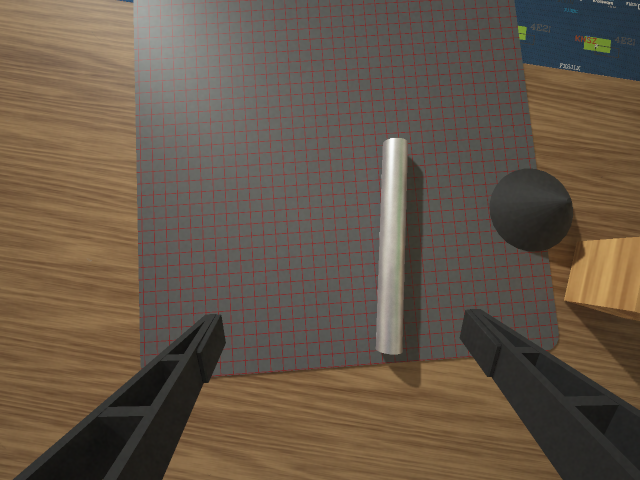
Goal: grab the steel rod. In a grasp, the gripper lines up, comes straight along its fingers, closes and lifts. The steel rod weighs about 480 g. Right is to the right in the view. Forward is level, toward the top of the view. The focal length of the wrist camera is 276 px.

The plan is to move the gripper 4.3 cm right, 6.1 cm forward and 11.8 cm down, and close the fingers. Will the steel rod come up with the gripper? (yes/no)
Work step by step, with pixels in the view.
Open fingertips: (324, 221) and (437, 219)
Their height above the table: 1.1 cm
Way in: clear.
The fingers overlap it by 1.4 cm from their tips.
Width at the pads: 2.0 cm
Once gripped, the pads press on it head-on.
Weight: about 480 g
Center of mass: (392, 243)
The pads can hold that.
Answer: yes
